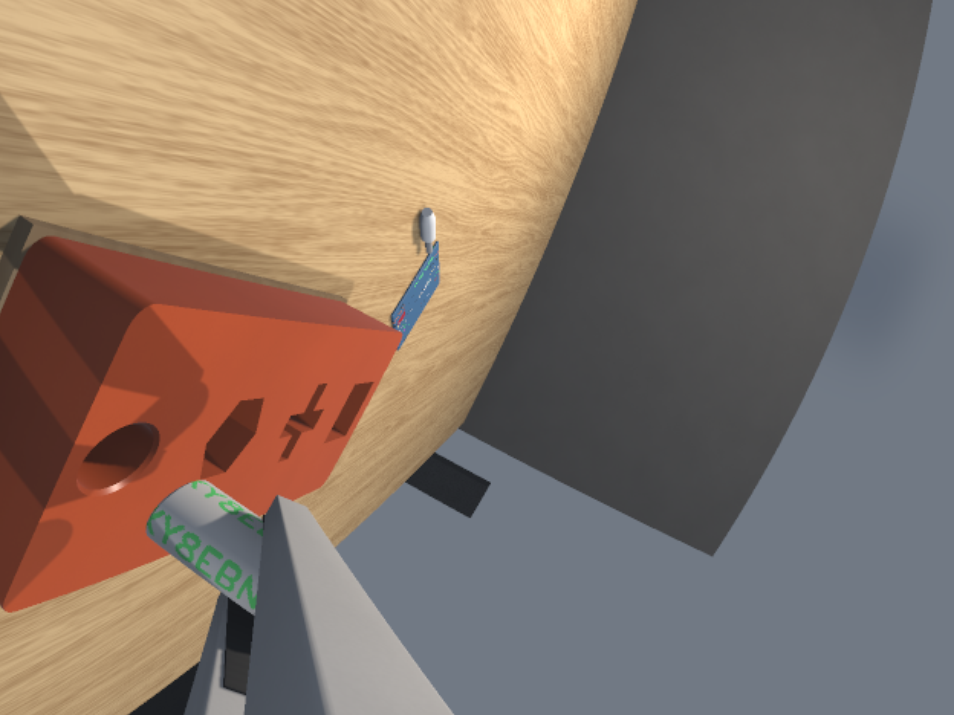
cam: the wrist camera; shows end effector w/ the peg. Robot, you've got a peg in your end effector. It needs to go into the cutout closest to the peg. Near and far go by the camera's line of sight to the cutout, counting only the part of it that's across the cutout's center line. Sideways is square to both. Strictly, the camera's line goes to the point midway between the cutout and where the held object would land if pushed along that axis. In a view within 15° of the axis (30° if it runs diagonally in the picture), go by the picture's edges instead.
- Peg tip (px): (178, 508)
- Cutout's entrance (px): (120, 459)
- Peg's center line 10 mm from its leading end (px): (216, 536)
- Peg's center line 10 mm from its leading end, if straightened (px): (216, 536)
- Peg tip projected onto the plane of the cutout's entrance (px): (119, 463)
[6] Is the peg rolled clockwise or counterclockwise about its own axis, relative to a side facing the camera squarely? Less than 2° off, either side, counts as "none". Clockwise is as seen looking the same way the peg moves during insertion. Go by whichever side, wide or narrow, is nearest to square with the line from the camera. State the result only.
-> Counterclockwise
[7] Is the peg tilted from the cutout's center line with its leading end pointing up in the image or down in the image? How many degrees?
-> 0°
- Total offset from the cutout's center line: 0.9 mm
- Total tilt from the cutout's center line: 0°
